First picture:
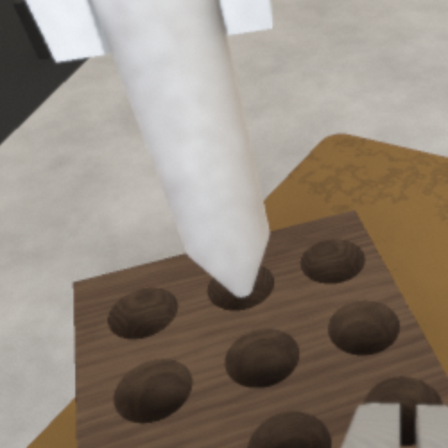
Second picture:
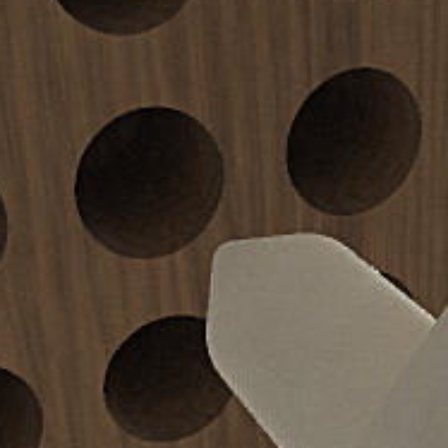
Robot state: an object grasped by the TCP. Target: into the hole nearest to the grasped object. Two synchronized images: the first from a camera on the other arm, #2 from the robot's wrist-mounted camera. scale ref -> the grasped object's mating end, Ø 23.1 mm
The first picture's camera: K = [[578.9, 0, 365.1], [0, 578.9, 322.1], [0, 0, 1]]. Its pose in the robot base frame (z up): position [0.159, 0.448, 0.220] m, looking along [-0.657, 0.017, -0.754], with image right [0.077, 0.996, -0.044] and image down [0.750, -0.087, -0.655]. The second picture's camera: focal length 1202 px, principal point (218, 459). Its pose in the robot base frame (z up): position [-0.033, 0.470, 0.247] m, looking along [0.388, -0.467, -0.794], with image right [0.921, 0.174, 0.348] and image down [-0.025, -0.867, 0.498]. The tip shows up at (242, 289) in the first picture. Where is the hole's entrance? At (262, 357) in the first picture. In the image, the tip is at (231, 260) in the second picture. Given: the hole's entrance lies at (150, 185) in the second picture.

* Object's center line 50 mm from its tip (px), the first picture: (198, 140)
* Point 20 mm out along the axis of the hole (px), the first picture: (251, 318)
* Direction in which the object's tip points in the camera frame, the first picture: [0.04, 0.65, 0.76]
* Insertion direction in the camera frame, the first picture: [0.04, 0.66, 0.75]
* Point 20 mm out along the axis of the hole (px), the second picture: (191, 227)
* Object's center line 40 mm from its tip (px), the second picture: (357, 386)
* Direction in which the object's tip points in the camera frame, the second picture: [-0.35, -0.50, 0.79]
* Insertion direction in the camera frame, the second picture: [-0.35, -0.50, 0.79]
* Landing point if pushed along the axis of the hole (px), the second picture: (157, 184)
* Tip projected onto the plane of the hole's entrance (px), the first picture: (263, 359)
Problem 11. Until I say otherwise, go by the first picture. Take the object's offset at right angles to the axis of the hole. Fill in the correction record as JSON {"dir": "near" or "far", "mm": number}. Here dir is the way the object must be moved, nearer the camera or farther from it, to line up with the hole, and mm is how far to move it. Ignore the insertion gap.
{"dir": "far", "mm": 1.1}
